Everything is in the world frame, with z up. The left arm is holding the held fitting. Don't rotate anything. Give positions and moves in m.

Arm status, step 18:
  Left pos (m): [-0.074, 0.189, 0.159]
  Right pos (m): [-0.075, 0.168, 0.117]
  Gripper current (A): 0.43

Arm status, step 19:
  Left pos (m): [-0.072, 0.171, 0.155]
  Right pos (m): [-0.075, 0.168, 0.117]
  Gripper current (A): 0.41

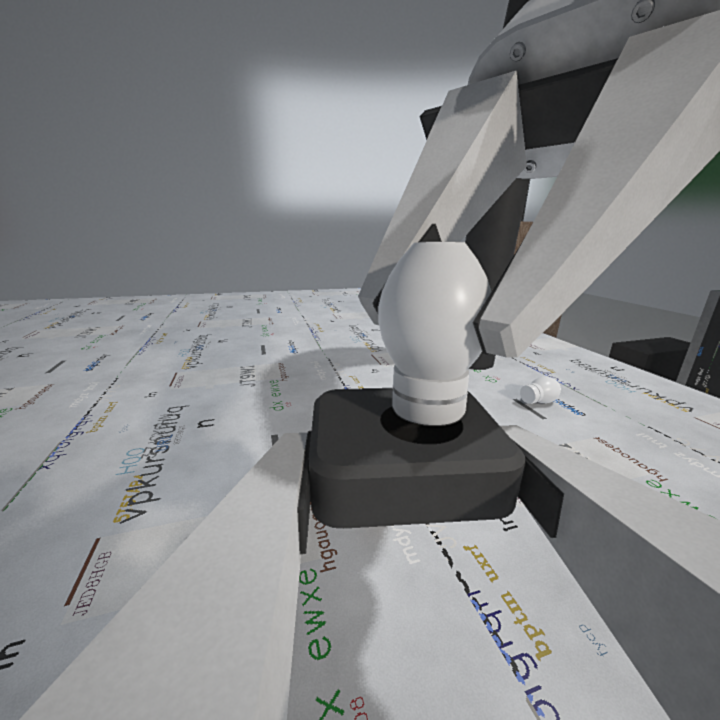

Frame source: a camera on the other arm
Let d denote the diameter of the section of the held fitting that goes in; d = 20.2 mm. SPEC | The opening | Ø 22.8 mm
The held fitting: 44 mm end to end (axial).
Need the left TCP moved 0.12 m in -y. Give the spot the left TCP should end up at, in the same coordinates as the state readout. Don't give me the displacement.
[-0.072, 0.051, 0.155]
